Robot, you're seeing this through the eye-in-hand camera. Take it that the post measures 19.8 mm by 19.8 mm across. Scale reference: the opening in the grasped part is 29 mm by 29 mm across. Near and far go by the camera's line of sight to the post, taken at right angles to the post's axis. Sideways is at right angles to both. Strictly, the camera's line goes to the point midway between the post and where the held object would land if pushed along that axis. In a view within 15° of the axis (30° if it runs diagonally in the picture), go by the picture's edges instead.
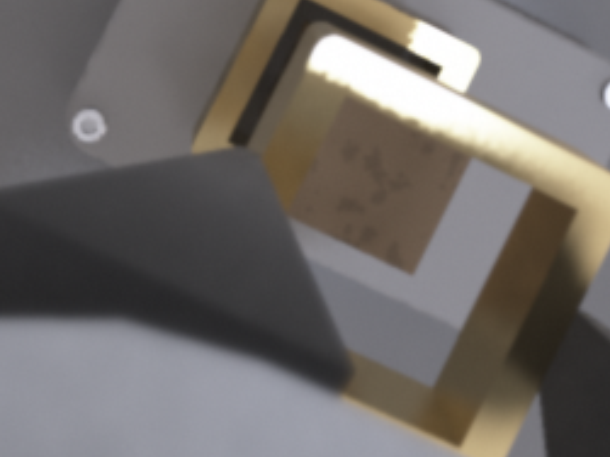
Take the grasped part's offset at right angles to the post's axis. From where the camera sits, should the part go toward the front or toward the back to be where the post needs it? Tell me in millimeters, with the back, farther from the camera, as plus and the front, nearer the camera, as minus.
-2 mm
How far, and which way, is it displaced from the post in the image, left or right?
3 mm left
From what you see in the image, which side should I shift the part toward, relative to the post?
The right
